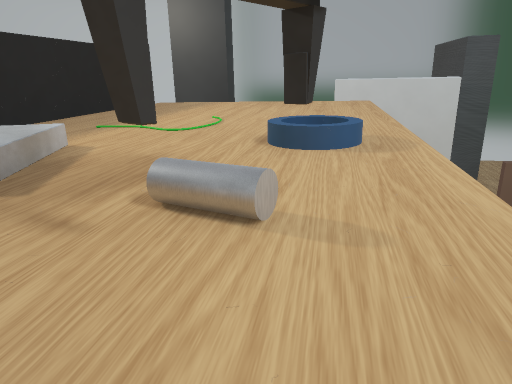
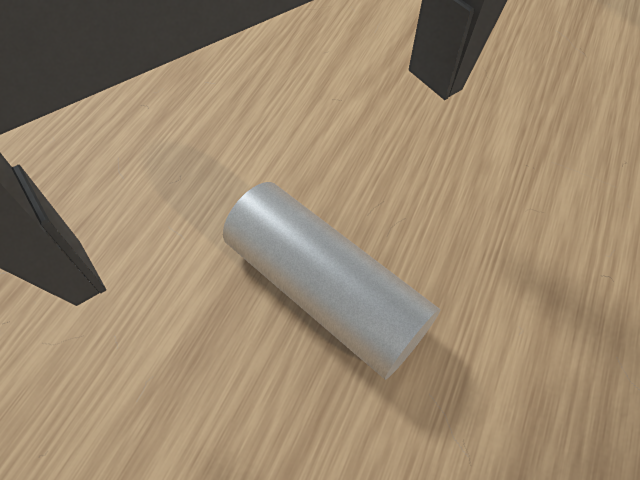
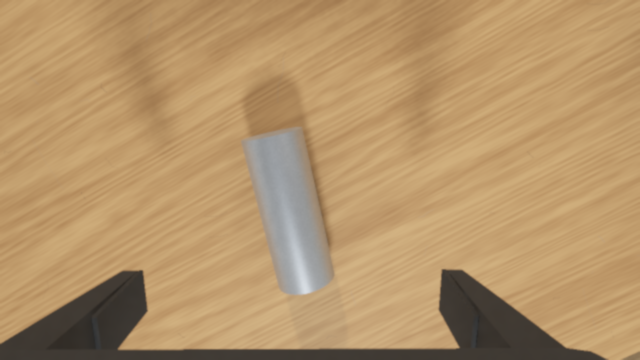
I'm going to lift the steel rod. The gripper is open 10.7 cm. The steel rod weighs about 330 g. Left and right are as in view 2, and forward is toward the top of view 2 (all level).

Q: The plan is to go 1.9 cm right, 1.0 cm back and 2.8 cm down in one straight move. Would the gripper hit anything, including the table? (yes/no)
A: no
